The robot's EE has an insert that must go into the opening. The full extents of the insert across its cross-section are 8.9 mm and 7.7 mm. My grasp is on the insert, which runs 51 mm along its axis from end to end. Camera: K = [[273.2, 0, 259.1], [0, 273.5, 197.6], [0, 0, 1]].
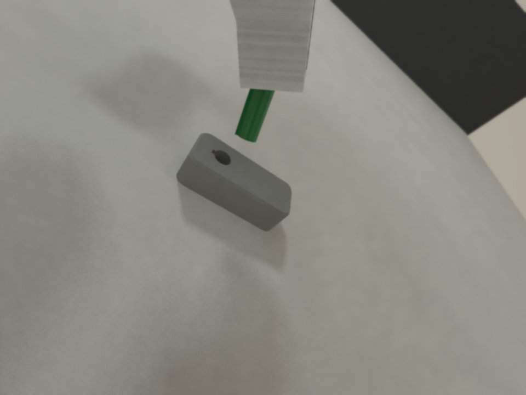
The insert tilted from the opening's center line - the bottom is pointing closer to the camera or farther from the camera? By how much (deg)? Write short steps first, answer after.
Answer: If it were straight, the insert would be seen about 58° from end-on
It's seen about 77° from end-on
Its back end leans 77 - 58 = 19° farther from the camera, so its bottom points closer to the camera
So: 19° closer

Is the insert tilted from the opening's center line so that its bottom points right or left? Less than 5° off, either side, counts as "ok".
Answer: right

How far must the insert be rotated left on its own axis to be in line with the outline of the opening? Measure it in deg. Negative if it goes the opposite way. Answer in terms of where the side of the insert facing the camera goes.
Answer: -2
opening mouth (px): (222, 157)
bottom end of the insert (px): (247, 138)
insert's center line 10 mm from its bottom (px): (255, 113)
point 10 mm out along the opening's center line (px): (234, 141)
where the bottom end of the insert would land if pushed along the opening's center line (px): (229, 161)
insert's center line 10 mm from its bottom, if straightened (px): (261, 119)
